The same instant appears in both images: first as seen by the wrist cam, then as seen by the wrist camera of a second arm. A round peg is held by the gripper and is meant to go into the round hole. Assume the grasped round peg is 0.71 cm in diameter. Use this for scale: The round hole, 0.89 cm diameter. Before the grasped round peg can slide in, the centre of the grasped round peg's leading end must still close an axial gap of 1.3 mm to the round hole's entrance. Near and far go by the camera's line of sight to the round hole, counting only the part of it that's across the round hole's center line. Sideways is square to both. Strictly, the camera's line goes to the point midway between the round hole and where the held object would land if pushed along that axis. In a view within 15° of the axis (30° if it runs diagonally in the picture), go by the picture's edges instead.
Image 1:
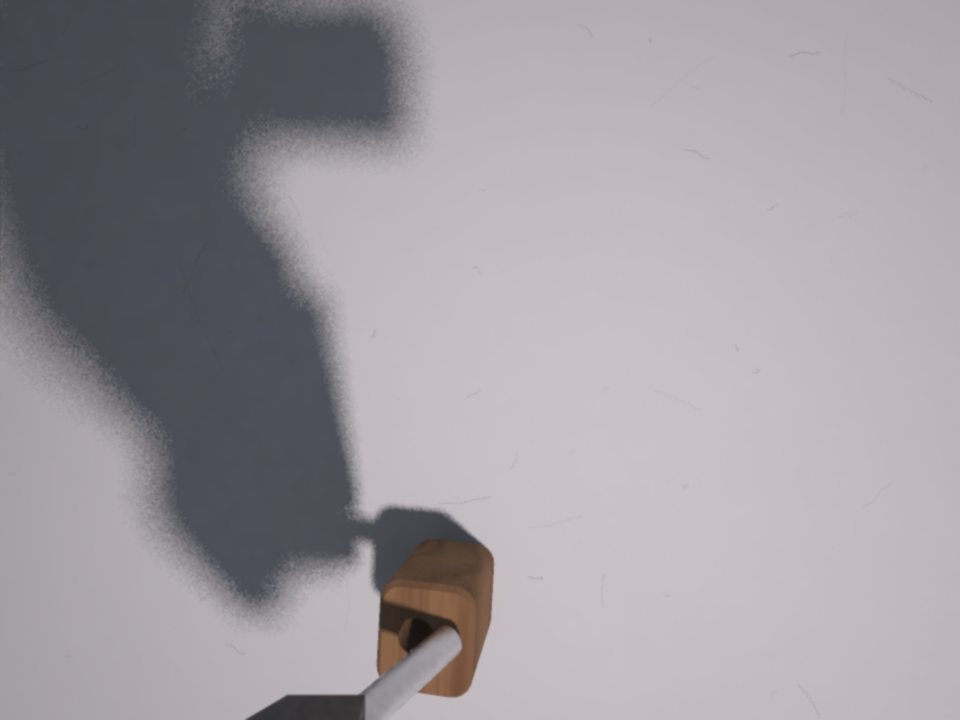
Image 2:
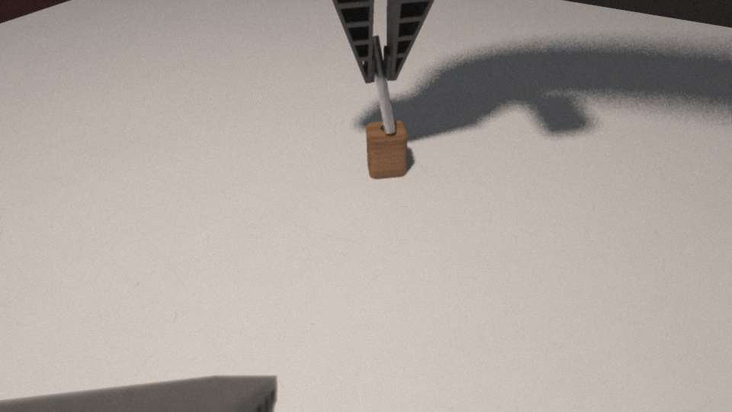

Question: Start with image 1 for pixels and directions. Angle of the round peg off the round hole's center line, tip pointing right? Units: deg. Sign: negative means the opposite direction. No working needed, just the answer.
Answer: 18
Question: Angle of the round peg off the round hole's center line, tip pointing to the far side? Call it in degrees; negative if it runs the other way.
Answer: -16
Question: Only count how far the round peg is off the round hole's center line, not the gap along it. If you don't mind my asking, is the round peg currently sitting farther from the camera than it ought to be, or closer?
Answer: closer
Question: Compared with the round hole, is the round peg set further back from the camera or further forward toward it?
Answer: Further forward
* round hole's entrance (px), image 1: (416, 636)
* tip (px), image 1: (450, 639)
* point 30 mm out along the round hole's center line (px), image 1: (372, 714)
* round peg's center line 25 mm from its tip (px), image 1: (375, 704)
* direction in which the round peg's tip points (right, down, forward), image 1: [0.54, -0.10, 0.84]
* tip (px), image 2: (390, 133)
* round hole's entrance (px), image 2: (386, 128)
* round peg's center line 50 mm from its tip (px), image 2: (376, 54)
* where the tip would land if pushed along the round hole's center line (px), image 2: (390, 134)
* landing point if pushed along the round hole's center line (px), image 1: (451, 636)
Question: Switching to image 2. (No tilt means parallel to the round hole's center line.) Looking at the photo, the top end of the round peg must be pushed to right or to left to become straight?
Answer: right
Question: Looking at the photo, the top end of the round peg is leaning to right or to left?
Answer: left
